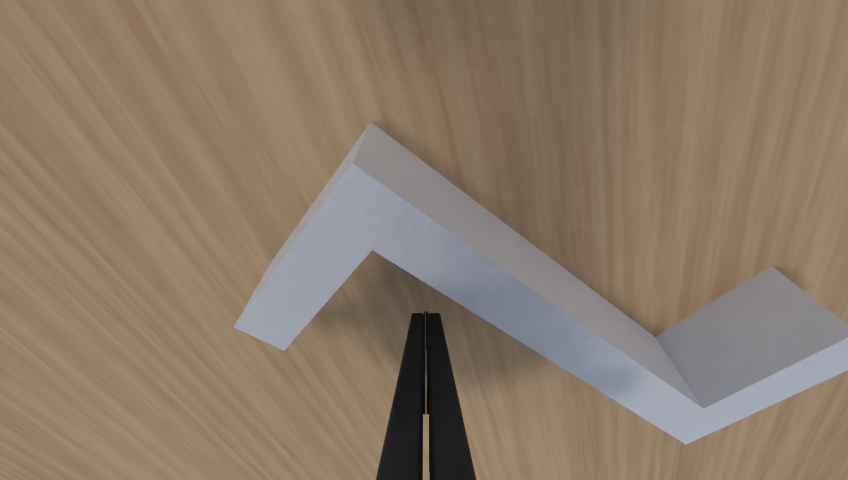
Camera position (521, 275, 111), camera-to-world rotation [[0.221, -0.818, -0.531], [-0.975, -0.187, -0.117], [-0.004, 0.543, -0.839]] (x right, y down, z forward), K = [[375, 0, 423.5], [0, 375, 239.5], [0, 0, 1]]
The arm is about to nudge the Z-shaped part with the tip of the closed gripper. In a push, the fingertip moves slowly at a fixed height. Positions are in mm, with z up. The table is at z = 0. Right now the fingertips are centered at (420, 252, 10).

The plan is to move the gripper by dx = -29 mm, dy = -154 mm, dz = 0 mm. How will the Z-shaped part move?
It slides along with almost no turn.
